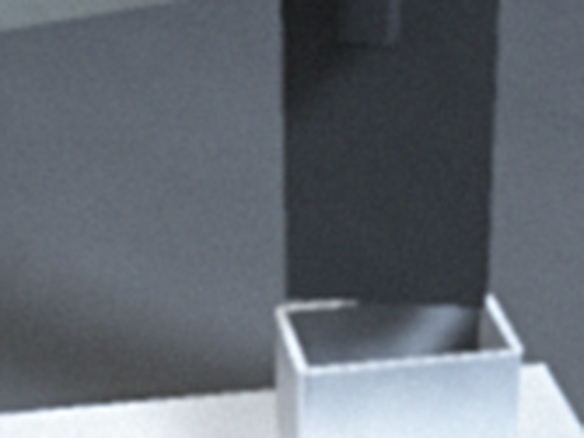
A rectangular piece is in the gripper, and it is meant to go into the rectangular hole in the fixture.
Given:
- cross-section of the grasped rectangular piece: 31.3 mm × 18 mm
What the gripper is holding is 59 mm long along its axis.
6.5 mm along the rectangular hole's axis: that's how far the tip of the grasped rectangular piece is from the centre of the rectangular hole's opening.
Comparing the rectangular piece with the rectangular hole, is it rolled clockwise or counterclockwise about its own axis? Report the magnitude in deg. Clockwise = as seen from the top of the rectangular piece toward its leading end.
17.3° clockwise
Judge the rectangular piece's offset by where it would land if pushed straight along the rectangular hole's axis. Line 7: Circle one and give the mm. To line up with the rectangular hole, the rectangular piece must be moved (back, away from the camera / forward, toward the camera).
Forward, toward the camera, 5 mm
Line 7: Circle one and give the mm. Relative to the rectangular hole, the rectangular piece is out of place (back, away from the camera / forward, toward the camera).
Back, away from the camera, 5 mm
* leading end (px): (390,279)
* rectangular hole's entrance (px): (397,329)
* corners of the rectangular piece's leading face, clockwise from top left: (298,252), (491,260), (487,308), (285,299)
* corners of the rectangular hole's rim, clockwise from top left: (283,310), (481,293), (513,350), (306,369)
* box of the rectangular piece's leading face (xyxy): [285, 252, 491, 308]
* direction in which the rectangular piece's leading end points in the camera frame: [-0.03, 0.86, 0.52]
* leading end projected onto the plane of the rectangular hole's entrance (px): (390,316)
